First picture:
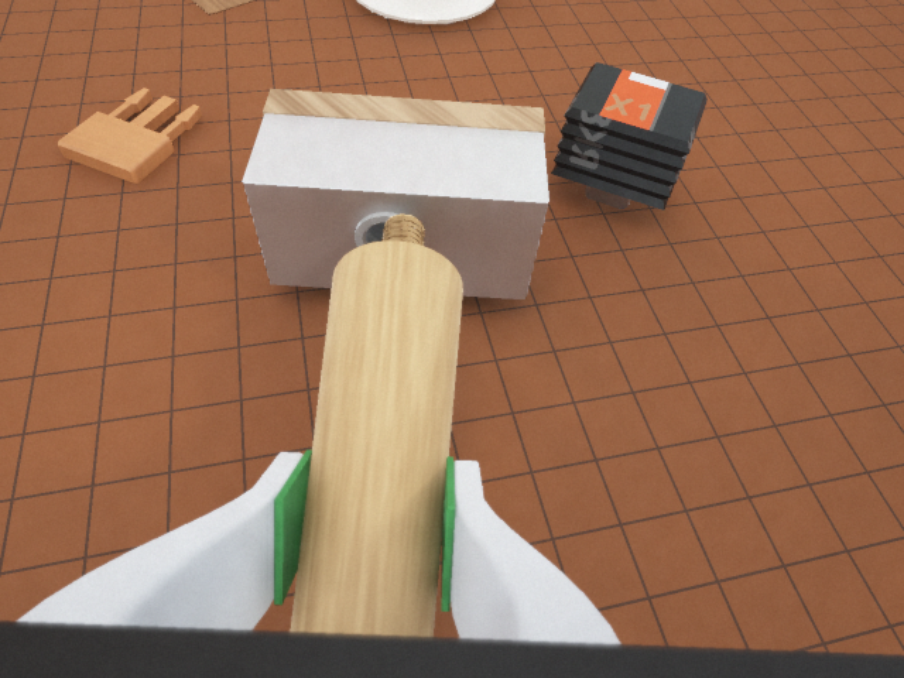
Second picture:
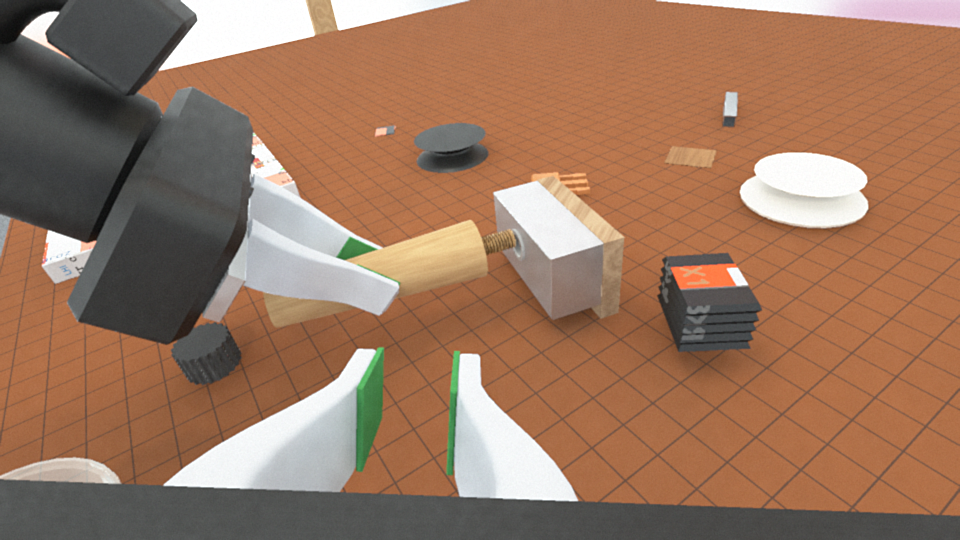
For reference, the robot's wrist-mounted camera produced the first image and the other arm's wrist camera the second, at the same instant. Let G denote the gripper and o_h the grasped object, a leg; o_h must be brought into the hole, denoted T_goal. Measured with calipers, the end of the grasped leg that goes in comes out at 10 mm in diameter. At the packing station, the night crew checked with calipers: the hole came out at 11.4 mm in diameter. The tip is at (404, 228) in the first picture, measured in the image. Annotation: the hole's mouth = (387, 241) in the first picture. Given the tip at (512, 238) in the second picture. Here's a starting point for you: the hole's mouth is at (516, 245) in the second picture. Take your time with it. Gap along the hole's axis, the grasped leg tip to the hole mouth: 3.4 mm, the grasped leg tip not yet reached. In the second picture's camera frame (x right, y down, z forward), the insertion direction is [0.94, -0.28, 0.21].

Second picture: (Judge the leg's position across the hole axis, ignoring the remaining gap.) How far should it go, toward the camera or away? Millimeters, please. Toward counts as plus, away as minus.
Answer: -8.3 mm
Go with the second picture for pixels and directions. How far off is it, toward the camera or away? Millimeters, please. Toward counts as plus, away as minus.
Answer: +8.3 mm
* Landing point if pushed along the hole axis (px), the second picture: (518, 236)
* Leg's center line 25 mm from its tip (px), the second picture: (465, 251)
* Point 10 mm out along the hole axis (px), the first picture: (384, 270)
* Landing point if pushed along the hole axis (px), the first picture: (405, 218)
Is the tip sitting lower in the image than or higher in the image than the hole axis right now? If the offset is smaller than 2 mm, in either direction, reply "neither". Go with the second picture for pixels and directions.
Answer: Higher
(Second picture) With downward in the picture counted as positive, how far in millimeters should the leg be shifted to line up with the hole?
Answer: +4.0 mm
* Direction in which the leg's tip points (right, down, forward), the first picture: [0.03, -0.82, 0.57]
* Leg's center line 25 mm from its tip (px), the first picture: (396, 309)
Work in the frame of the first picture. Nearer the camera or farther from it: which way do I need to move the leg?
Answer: Farther from it.
